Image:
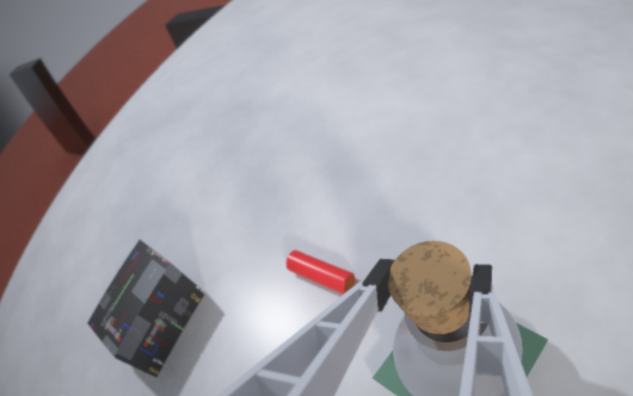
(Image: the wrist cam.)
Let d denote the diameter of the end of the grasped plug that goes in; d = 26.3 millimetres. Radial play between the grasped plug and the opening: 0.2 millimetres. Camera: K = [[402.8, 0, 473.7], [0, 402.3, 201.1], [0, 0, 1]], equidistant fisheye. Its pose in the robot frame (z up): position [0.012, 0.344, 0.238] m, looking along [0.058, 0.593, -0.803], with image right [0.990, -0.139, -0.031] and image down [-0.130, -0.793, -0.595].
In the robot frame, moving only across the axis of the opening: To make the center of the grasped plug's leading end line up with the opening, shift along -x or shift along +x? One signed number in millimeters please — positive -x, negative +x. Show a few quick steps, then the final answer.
Move right ≈ 1.8 mm, along [0.99, 0.13, 0.00]
Move to the far side ≈ -0.6 mm, along [-0.13, 0.99, 0.00]
x: 1.8 × 0.99 + -0.6 × -0.13 = 1.9 mm
Answer: -1.9

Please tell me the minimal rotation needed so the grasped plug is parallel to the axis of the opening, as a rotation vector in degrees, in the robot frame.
[2, 4, 0]

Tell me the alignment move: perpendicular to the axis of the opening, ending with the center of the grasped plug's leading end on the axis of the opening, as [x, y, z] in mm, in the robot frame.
[1.9, -0.4, 0.0]

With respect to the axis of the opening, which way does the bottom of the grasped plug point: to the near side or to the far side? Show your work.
If it were straight, the grasped plug would be seen about 23° from end-on
It's seen about 26° from end-on
Its top leans 26 - 23 = 3° to the far side, so its bottom points to the near side
Answer: near side

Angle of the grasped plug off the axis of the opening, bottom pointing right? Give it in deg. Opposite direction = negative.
3

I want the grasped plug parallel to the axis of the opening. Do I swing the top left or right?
right
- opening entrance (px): [447, 309]
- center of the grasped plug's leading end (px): [440, 303]
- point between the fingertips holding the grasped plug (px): [434, 274]
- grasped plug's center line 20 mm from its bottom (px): [430, 279]
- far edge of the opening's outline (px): [439, 279]
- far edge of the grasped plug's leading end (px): [433, 276]
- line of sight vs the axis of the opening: 22 degrees
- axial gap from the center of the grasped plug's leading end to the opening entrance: 5.4 mm
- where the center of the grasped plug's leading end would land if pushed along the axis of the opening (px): [442, 309]
